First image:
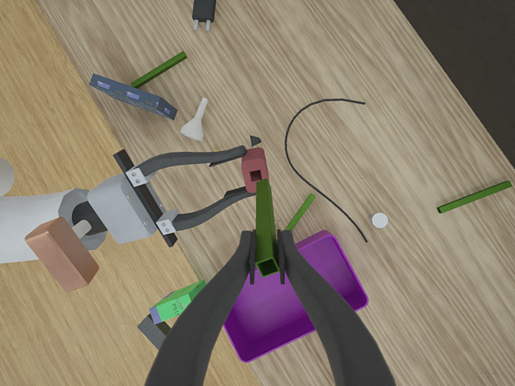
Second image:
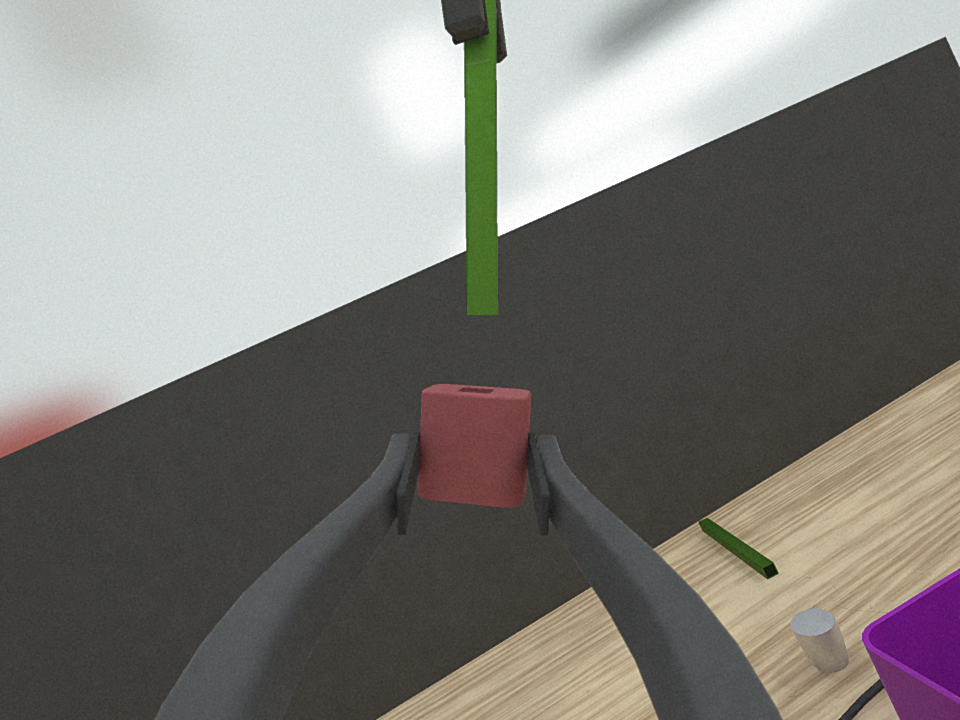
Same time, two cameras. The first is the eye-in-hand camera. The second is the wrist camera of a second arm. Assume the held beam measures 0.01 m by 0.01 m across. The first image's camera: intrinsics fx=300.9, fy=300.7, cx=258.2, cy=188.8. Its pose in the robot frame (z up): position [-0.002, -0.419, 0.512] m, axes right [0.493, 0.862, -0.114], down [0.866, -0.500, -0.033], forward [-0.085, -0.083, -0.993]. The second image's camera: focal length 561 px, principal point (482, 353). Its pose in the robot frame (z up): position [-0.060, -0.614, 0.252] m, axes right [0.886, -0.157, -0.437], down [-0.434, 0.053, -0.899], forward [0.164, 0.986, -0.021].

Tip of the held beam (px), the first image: (263, 185)
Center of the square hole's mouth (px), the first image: (255, 175)
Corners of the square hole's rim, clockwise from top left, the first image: (249, 171), (260, 169), (262, 179), (251, 181)
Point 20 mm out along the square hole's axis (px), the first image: (256, 185)
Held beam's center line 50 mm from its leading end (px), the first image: (265, 212)
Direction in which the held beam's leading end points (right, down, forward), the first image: [0.00, -0.39, 0.92]
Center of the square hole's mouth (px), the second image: (476, 390)
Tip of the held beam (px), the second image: (482, 315)
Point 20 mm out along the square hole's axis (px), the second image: (479, 327)
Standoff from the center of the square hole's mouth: 2.38 cm
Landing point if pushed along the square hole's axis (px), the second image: (478, 387)
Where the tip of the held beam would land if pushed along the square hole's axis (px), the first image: (262, 174)

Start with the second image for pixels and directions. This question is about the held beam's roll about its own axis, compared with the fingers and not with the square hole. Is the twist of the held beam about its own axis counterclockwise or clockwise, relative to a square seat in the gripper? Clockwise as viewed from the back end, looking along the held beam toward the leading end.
Counterclockwise

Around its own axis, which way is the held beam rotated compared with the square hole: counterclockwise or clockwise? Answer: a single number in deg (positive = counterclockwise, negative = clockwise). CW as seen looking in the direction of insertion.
12

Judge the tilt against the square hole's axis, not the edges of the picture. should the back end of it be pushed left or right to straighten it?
right

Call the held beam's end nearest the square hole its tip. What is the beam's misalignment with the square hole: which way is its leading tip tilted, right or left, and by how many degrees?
Right, 3 degrees

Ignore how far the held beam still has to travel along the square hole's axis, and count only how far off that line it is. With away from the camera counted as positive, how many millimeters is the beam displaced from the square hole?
6.7 mm

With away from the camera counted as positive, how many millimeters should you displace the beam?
-6.7 mm

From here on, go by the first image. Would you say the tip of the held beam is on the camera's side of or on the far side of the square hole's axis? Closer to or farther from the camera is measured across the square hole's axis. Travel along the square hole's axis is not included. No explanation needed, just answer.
Camera's side

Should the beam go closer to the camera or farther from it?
Farther

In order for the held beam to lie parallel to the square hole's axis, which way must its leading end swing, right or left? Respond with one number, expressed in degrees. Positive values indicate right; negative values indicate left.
-1
